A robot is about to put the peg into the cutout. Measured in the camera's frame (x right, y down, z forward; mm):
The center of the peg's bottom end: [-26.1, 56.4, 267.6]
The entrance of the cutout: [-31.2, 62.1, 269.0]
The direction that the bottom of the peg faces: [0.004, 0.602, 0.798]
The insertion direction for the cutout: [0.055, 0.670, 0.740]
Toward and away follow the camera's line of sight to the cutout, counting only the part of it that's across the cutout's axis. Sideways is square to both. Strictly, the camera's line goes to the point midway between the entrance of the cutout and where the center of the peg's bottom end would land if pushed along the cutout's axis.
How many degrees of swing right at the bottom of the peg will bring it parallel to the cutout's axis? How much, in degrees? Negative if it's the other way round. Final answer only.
1
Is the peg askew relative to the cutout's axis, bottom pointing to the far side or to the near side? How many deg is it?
Far side, 6°
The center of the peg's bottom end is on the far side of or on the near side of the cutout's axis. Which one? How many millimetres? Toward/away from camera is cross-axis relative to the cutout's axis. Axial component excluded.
Far side, 2 mm
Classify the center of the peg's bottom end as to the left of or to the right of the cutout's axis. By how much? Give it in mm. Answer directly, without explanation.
Right, 6 mm
